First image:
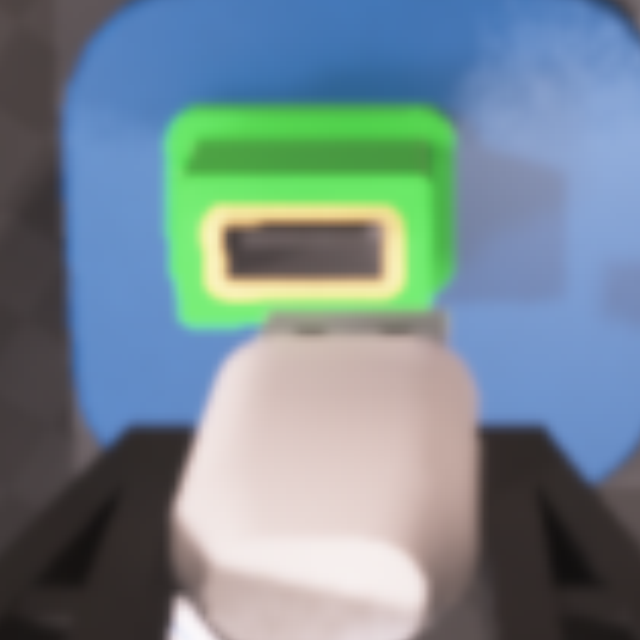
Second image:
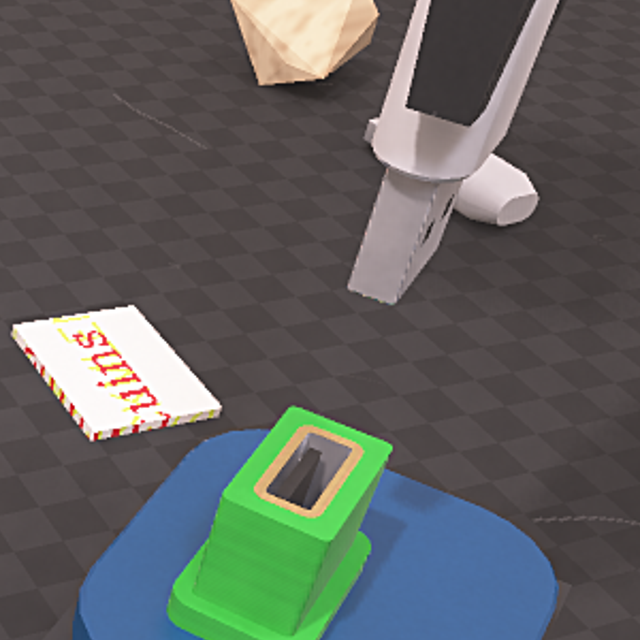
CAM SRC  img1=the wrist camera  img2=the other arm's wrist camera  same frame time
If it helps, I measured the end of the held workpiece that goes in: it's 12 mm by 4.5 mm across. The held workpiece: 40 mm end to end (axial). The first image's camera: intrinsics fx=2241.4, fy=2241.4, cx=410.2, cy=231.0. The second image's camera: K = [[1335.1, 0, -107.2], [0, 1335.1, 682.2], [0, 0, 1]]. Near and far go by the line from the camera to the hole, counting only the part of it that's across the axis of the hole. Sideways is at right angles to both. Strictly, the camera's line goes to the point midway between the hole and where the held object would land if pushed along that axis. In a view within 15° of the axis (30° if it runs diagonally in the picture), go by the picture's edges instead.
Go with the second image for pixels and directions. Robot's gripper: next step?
Shift the held workpiece 0.7 mm to the left and 4.4 mm toward the viewer. Then slide it straight in.

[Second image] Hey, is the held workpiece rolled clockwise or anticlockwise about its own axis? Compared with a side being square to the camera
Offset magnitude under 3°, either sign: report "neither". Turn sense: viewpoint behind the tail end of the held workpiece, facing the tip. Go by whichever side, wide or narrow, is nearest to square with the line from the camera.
clockwise
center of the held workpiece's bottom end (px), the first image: (358, 338)
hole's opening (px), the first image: (303, 251)
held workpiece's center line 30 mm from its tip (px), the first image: (327, 518)
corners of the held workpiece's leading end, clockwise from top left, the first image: (266, 305), (449, 307), (449, 372), (267, 370)
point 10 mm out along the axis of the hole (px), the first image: (297, 292)
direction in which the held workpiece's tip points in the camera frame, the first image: [0.03, -0.27, 0.96]
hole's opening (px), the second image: (309, 470)
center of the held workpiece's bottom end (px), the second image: (392, 269)
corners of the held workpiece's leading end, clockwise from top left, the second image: (390, 233), (437, 249), (393, 307), (345, 290)
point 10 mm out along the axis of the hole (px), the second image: (340, 386)
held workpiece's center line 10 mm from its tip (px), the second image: (429, 164)
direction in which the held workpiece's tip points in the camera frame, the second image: [-0.04, 0.66, 0.75]
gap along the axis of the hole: 20.2 mm
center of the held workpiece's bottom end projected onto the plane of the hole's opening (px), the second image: (325, 448)
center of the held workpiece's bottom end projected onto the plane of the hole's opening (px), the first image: (364, 251)

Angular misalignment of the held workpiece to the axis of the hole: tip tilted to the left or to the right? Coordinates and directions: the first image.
right

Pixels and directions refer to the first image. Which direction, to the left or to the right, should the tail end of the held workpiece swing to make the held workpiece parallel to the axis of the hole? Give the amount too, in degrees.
right, 2°
